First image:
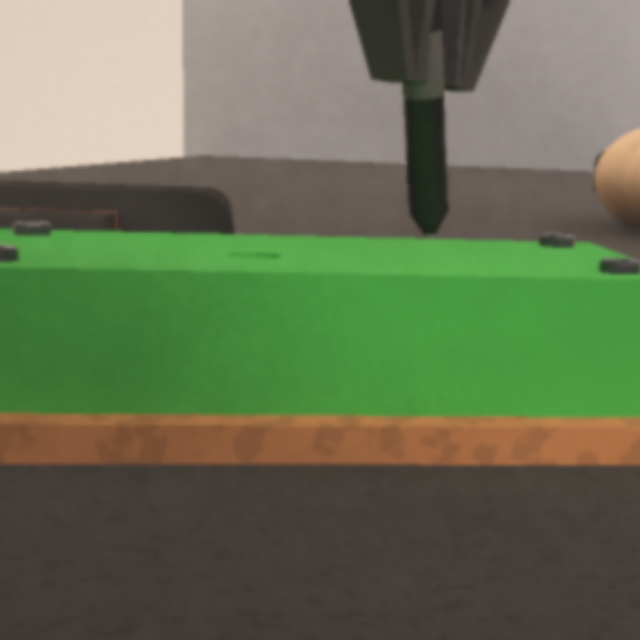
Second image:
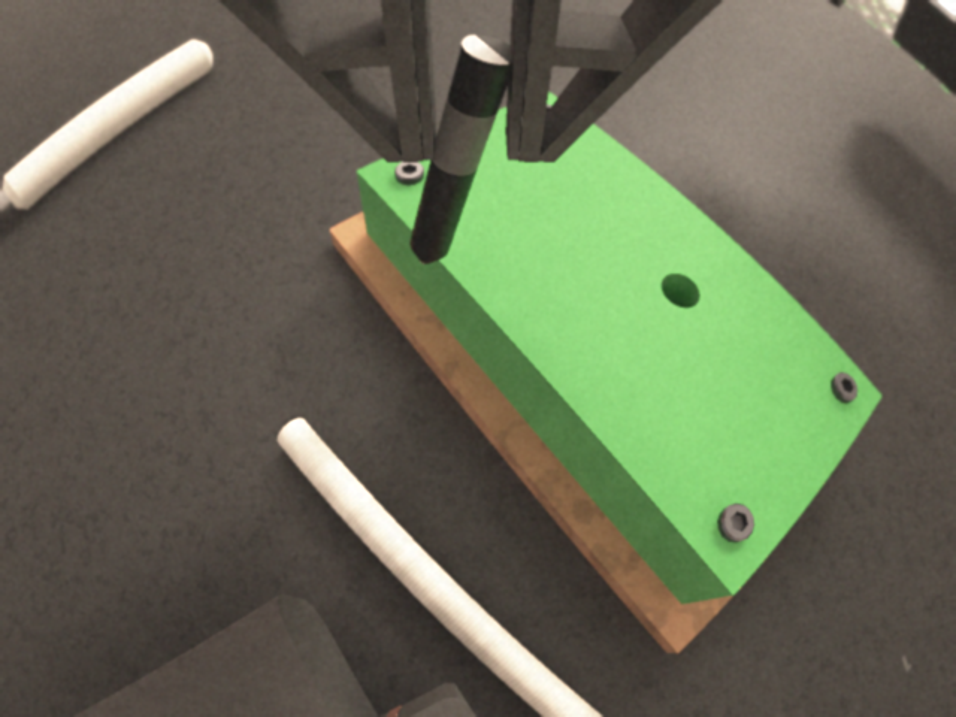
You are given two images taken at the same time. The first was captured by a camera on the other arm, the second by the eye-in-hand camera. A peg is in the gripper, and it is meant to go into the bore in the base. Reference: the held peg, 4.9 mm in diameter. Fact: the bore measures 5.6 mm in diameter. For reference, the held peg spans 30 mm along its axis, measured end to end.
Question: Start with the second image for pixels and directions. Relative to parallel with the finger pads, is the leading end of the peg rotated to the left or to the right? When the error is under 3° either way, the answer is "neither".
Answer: Left
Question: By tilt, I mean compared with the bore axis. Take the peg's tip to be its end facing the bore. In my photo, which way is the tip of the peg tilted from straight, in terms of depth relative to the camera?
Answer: Toward the camera
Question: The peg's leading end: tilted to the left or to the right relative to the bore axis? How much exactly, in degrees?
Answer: Left, 11°
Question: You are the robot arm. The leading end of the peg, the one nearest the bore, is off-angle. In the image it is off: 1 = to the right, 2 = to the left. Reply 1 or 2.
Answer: 2
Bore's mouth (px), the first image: x=254, y=255
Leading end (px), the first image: x=429, y=235
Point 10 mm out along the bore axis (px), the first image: x=255, y=155
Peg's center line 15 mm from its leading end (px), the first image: x=424, y=109
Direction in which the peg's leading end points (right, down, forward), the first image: [0.06, 0.89, 0.46]
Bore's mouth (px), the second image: x=680, y=290
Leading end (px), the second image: x=425, y=260
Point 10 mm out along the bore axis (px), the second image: x=710, y=240
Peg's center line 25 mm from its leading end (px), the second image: x=476, y=91
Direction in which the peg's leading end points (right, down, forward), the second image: [-0.24, 0.48, 0.84]
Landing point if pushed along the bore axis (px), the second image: x=425, y=261
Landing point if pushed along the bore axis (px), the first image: x=429, y=237
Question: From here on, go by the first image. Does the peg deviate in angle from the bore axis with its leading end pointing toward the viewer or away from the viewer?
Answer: Away
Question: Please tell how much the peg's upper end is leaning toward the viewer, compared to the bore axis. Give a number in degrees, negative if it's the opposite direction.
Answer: 10
